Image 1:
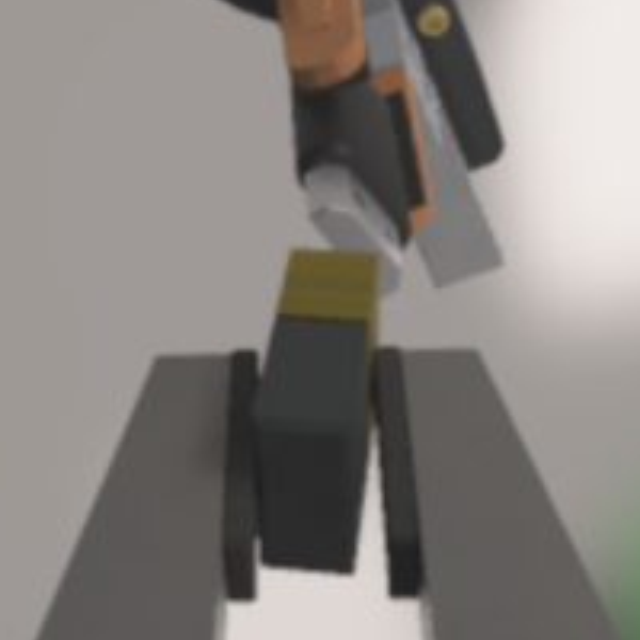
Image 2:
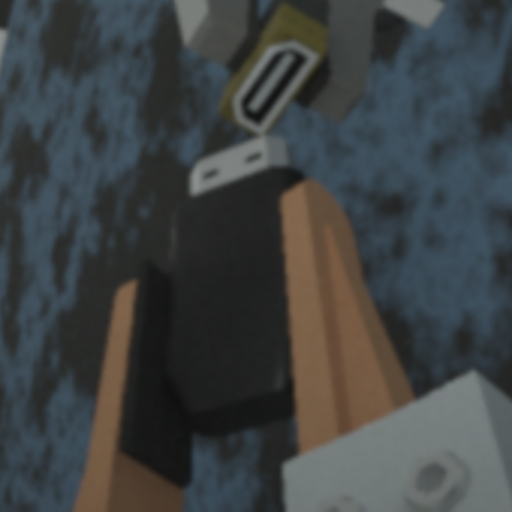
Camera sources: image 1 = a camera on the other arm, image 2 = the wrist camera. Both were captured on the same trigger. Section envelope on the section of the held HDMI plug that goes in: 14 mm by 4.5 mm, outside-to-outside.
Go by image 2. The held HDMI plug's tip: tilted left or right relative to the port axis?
Left
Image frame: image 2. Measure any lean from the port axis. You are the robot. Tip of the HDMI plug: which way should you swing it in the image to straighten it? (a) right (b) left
a
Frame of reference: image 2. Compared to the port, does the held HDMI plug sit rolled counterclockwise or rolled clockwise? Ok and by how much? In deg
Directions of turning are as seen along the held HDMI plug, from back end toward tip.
33 deg clockwise
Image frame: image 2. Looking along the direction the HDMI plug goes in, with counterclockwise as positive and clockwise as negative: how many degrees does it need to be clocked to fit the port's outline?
33°
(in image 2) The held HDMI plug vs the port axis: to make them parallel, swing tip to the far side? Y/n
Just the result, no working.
Yes
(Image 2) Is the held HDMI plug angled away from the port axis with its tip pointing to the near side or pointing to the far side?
Near side
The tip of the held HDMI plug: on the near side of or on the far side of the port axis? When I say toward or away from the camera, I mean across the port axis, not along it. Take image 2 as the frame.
Far side
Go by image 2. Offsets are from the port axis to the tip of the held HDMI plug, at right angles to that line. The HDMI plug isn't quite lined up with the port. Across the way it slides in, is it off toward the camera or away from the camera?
away
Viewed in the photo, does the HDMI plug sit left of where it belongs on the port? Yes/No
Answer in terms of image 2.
Yes
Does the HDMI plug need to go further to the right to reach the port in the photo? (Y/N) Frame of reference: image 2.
Y
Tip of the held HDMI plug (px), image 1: (360, 251)
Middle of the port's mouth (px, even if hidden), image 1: (335, 324)
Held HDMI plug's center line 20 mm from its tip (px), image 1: (348, 156)
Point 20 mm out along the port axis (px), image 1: (356, 209)
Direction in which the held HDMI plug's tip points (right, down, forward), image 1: [0.01, 0.54, -0.84]
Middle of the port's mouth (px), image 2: (270, 85)
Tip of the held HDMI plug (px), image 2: (239, 158)
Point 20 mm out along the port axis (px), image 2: (256, 151)
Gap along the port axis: 17.5 mm
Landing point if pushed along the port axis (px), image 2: (253, 100)
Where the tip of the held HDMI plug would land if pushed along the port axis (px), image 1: (343, 354)
